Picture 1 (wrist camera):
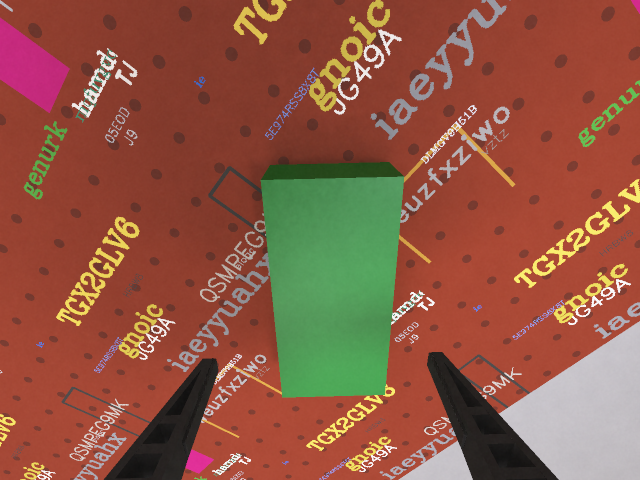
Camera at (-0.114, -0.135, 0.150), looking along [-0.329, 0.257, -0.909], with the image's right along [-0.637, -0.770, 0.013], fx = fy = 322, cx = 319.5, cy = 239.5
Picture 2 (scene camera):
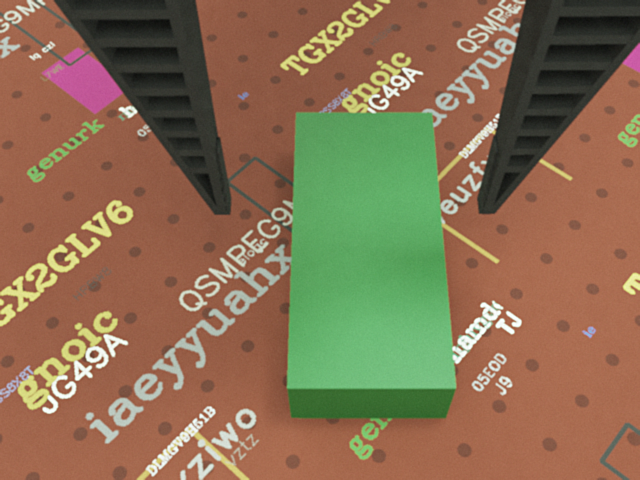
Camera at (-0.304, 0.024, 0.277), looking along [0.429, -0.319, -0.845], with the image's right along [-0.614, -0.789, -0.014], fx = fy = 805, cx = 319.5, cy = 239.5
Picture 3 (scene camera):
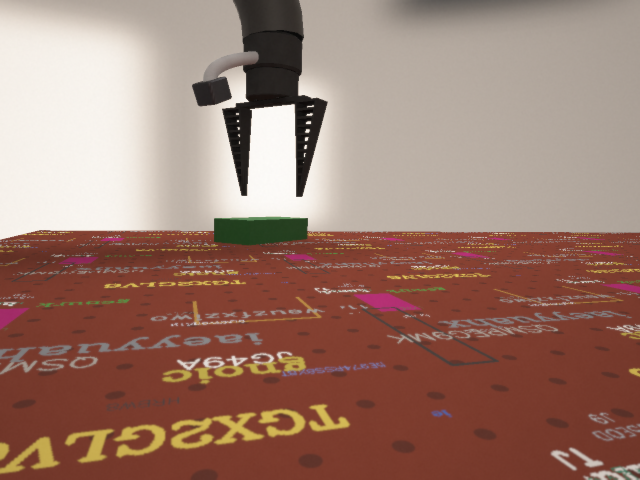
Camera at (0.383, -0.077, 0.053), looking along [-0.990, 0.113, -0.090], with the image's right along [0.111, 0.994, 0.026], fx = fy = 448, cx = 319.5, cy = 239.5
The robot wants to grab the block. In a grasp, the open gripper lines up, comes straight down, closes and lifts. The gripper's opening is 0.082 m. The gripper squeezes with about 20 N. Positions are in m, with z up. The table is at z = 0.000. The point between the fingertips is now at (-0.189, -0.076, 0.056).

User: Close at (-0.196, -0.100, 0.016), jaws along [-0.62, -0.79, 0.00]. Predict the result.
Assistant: A finger hits the block on the way in.
